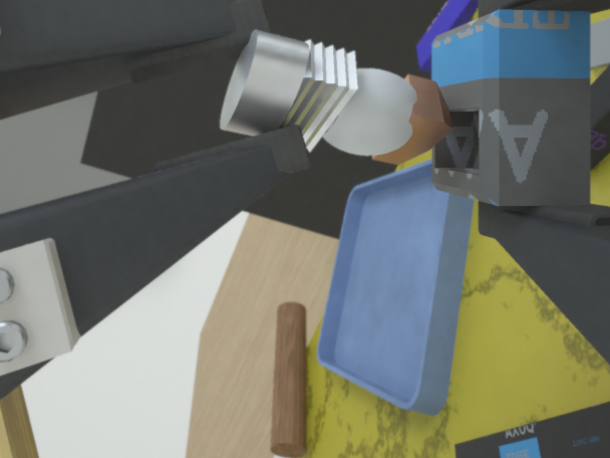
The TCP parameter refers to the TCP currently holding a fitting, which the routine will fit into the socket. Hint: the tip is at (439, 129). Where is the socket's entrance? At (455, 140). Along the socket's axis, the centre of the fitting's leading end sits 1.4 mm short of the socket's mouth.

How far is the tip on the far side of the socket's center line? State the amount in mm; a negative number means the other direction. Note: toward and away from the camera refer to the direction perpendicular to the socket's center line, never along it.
4.9
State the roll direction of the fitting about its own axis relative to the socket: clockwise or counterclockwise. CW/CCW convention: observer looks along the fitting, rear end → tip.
counterclockwise
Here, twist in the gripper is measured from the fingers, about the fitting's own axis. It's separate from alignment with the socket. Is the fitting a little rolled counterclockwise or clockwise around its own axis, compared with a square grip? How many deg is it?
24° counterclockwise
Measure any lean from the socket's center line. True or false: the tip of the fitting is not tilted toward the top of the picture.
True
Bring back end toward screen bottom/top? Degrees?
Toward screen bottom, 12°
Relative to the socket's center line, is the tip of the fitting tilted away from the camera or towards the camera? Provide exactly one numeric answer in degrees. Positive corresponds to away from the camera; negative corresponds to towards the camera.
8
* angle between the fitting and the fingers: 27°
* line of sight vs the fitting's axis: 59°
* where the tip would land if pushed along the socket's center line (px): (445, 129)
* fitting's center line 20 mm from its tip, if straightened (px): (352, 129)
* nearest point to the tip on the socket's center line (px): (448, 140)
